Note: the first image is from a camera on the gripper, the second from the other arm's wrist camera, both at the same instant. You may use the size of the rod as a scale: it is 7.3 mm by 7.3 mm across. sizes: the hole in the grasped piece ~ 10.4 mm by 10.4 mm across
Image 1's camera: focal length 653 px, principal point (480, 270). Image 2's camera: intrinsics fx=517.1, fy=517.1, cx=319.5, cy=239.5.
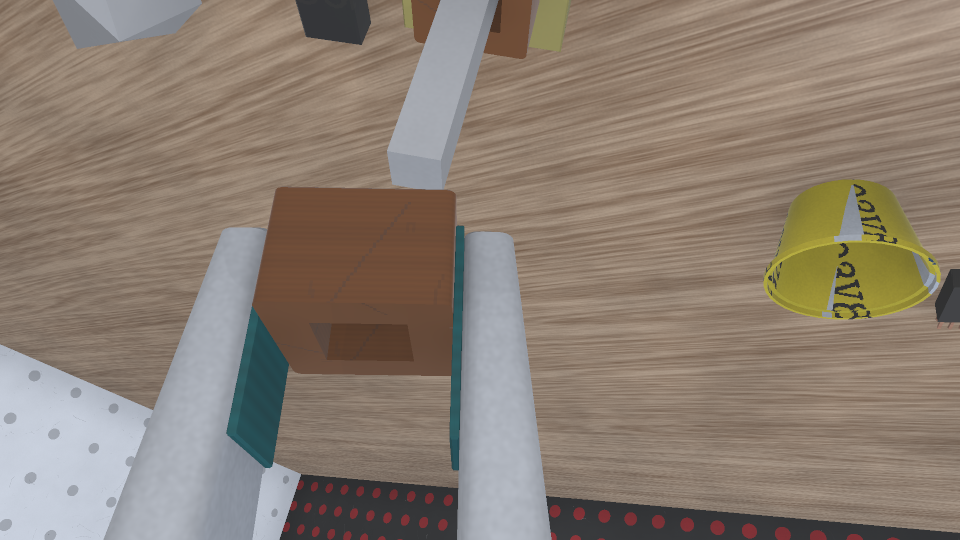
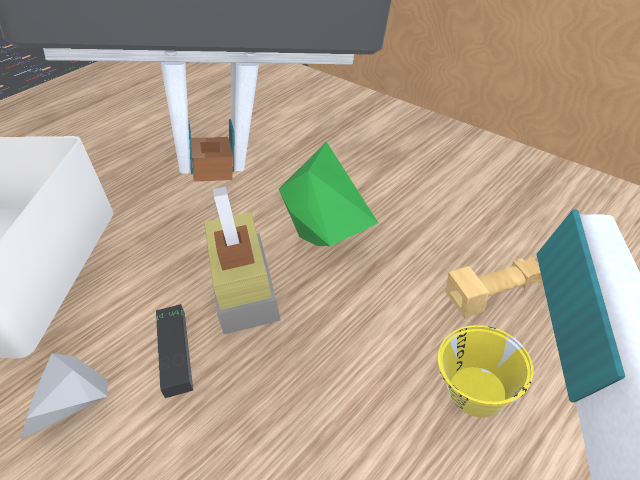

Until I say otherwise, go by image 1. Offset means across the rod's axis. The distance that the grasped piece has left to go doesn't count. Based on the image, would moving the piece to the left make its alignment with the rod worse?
Yes
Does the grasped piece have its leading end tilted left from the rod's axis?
yes
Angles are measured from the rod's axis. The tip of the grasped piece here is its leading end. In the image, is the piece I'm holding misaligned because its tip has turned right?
No
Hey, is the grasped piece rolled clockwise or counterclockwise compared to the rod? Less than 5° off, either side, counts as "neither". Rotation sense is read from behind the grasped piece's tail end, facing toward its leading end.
neither
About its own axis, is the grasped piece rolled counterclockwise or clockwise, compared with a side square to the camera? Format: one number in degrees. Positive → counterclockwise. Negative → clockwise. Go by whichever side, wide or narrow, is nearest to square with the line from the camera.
10
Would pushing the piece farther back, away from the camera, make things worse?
No
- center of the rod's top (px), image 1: (415, 172)
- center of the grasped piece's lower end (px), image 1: (375, 235)
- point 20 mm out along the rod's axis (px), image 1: (374, 301)
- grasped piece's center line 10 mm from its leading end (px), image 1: (368, 308)
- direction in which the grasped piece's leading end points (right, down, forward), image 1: [0.01, -0.87, 0.50]
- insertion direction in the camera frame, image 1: [0.20, -0.85, 0.49]
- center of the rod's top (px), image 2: (219, 191)
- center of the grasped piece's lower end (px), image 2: (211, 170)
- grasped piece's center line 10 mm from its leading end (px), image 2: (211, 154)
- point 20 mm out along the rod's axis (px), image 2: (212, 161)
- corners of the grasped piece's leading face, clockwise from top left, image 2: (191, 161), (228, 159), (232, 180), (193, 182)
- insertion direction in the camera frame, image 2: [0.07, 0.73, 0.68]
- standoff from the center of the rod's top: 0.013 m
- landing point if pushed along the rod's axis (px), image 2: (216, 189)
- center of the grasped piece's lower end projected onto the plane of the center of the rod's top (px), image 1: (402, 157)
